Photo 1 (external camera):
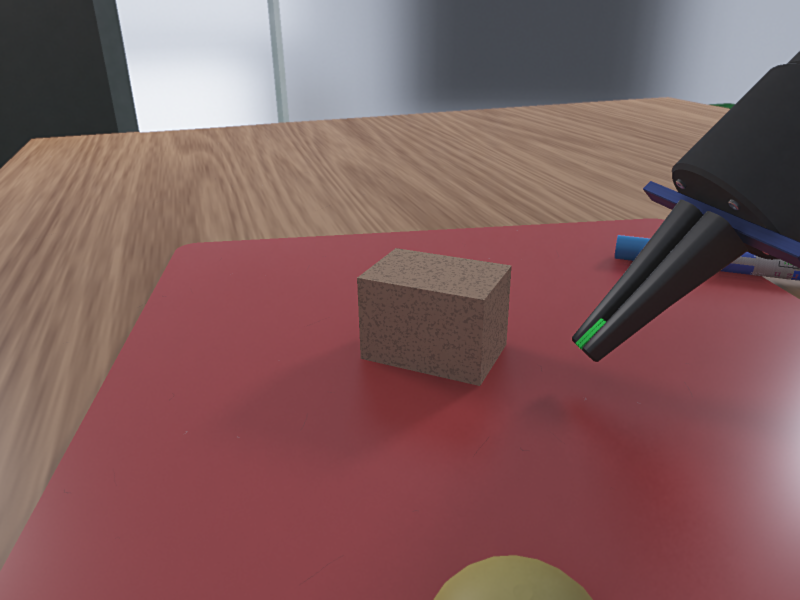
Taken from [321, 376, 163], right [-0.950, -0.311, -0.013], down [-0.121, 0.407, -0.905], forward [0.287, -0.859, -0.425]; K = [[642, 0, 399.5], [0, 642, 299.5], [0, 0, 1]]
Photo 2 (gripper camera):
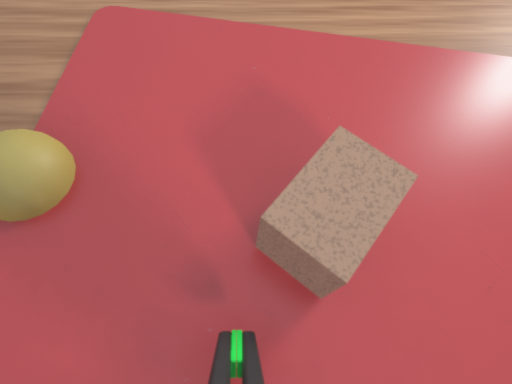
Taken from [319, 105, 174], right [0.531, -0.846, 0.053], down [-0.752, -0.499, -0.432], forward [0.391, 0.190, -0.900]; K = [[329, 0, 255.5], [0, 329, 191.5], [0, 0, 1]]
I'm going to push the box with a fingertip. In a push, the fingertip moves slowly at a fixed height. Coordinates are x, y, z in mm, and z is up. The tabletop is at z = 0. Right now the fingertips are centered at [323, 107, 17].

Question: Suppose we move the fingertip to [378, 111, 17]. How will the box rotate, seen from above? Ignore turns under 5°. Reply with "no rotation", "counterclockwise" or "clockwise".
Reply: clockwise
